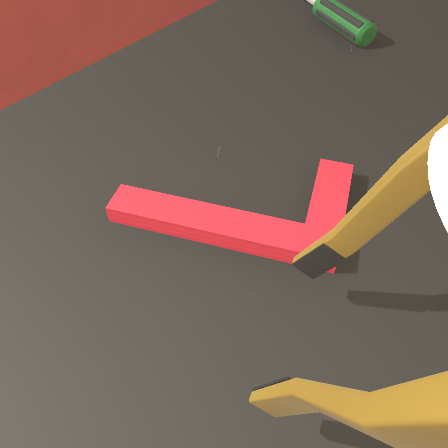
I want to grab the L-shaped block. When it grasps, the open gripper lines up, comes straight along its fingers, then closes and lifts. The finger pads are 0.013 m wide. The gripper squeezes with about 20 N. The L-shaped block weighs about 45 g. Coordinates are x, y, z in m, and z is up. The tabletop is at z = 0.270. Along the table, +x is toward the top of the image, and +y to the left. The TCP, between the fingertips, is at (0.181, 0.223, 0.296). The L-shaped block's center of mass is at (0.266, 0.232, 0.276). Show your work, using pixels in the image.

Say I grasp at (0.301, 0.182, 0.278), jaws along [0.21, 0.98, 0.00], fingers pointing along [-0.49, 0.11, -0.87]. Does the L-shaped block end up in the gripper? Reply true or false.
Open fingertips: (281, 168) and (380, 182)
Their height above the table: 0.008 m
Way in: clear.
The fingers overlap it by 0.008 m from their tips.
Width at the pads: 0.022 m
Once gripped, the pads press on it head-on.
Weight: about 45 g
Center of mass: (255, 217)
The pads can hold that.
Answer: true
